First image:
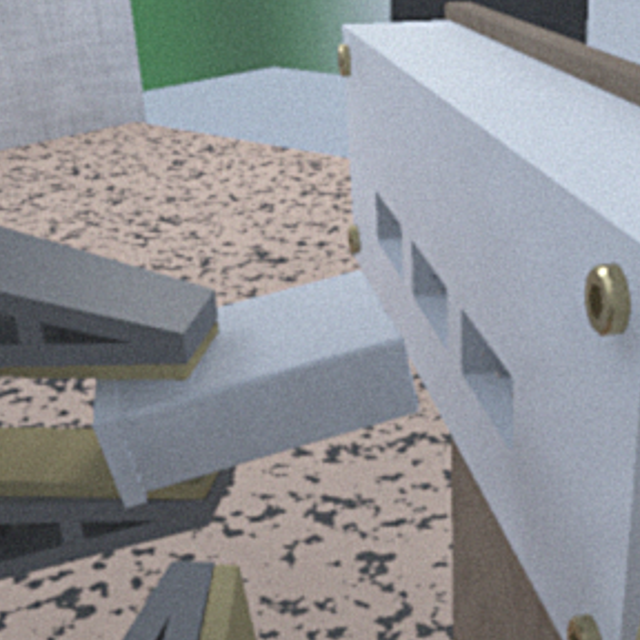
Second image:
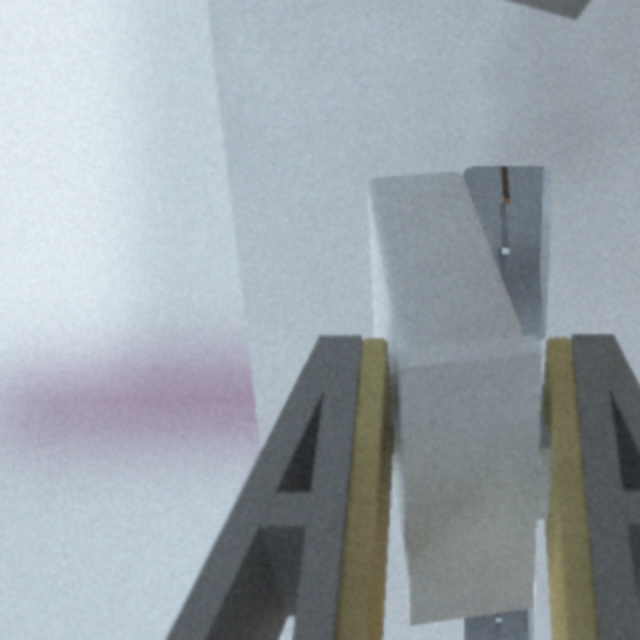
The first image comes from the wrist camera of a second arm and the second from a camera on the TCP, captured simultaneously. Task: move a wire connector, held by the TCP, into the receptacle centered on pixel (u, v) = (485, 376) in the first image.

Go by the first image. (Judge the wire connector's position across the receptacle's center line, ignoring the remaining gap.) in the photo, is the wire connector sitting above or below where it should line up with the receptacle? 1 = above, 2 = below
1
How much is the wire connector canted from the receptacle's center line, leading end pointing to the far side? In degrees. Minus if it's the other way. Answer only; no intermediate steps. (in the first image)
-3
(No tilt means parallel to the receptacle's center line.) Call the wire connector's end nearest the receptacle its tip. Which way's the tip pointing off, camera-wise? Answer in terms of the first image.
Toward the camera.
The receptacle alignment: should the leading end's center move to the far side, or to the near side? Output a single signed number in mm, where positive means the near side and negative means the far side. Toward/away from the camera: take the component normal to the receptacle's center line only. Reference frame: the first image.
-8.7
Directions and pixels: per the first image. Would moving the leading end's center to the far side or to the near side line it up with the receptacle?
far side
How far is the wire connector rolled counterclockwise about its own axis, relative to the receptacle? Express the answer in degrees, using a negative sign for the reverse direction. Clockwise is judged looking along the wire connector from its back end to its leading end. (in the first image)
0
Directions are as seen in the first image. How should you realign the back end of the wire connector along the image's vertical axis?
Tilt it up
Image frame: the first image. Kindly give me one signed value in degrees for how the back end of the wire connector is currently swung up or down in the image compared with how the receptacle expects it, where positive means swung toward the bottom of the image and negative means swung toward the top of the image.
+9°
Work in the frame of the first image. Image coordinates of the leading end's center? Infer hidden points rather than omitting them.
(389, 336)
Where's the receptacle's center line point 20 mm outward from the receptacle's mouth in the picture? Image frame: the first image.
(312, 396)
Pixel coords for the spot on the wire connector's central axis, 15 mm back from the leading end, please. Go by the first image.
(248, 375)
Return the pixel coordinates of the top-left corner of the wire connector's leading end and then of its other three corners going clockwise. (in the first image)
(360, 267), (404, 337), (421, 414), (376, 335)
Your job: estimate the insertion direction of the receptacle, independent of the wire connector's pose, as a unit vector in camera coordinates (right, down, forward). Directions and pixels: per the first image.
[0.97, -0.12, 0.23]
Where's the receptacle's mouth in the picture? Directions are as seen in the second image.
(506, 258)
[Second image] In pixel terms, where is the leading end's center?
(417, 275)
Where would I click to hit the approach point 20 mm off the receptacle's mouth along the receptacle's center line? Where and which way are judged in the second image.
(514, 377)
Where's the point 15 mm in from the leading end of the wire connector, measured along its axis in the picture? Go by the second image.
(441, 373)
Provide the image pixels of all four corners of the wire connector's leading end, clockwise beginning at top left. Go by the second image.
(366, 176), (462, 169), (463, 364), (376, 373)
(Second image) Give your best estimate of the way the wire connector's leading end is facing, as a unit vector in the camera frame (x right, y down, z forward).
[-0.18, -0.43, 0.88]
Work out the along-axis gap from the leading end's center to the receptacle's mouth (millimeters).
12.1 mm
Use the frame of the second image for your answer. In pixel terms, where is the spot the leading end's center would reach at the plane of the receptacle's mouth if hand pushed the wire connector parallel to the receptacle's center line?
(422, 212)
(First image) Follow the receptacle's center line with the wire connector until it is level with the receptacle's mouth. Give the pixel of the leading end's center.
(499, 324)
